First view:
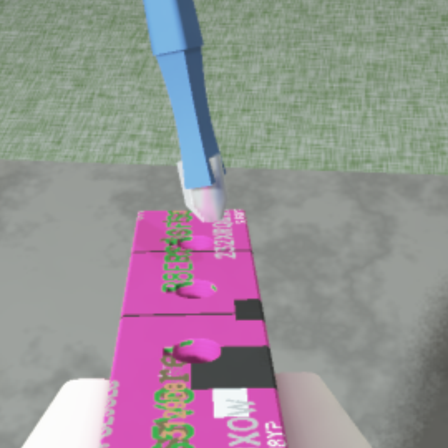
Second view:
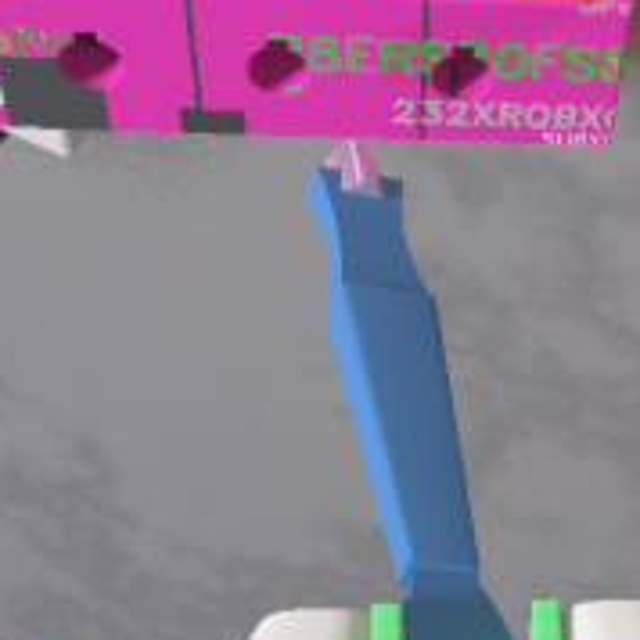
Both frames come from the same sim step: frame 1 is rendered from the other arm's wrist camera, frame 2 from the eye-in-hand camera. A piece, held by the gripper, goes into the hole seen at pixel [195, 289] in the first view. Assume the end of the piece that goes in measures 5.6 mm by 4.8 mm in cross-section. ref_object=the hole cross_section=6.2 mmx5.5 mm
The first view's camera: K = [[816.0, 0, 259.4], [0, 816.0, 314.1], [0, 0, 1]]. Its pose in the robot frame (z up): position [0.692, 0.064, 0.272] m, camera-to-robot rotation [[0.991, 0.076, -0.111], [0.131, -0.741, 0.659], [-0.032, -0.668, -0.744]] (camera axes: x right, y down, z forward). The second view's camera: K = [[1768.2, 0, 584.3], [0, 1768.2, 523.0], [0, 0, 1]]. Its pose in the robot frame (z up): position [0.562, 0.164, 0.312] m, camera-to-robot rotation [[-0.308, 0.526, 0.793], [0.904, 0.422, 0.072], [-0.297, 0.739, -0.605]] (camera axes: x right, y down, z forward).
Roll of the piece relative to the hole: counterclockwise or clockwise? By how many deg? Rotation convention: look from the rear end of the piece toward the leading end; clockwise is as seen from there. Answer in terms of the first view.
Clockwise, 16 deg

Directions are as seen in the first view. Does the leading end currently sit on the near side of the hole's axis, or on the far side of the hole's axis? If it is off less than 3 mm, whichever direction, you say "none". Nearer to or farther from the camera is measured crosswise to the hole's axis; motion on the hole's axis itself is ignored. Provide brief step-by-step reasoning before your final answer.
The first view: leading end at (214, 220), hole at (195, 289)
The second view: leading end at (346, 154), hole at (278, 71)
Let g be the gap along the axis, d the offset away from the first view's camera, and s the offset to the right in the first view
s ≈ 2.6 mm
In the first view it looks 8.9 mm out along the axis: 0.91 g + 0.42 d - 0.01 s = 8.9
In the second view it looks 6.2 mm across the axis (right is positive): 1.0 d + 0.07 s = 6.2
Solving: g = 7.0 mm, d = 6.0 mm
Answer: Far side

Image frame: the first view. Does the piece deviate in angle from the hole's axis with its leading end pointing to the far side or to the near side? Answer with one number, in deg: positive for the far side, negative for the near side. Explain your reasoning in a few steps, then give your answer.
If it were straight, the piece would be seen about 70° from end-on
It's seen about 78° from end-on
Its rear end leans 78 - 70 = 8° to the far side, so its leading end points to the near side
Answer: -8

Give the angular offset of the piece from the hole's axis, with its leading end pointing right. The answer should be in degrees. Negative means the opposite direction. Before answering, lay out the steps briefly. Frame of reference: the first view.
Leading end at (214, 220)
20 mm back along its center line: (181, 61)
If it were straight, that would be at (213, 60)
The difference has a component of 32.1 px left
At about 8.35 px/mm, that's 32.1 / 8.35 = 3.8 mm
Its rear end leans asin(3.8 / 20) = 11° that way, so its leading end points right
Answer: 11
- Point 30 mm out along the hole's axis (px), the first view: (190, 41)
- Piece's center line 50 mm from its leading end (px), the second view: (440, 578)
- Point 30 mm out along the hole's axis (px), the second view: (265, 341)
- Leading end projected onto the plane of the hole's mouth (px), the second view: (347, 96)
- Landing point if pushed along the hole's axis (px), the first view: (214, 269)

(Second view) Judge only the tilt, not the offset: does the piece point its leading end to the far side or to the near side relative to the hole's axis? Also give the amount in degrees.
Far side, 11 deg

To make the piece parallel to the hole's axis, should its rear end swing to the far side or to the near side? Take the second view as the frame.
Far side

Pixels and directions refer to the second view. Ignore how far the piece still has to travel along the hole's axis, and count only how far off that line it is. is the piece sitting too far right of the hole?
yes

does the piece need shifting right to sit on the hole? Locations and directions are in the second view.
no
